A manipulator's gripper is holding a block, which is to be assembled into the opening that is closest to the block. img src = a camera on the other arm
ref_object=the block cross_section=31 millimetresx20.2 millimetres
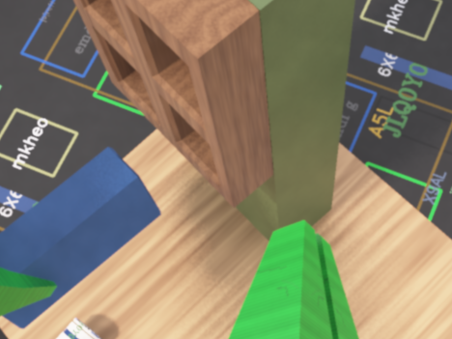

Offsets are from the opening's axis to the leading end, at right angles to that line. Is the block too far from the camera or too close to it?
Too far from the camera, by 6 mm.

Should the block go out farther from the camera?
No

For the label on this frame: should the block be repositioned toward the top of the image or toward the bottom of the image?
Bottom

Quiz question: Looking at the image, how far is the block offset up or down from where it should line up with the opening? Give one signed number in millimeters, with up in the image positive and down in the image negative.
+2 mm

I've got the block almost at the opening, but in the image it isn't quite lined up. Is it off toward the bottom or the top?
top
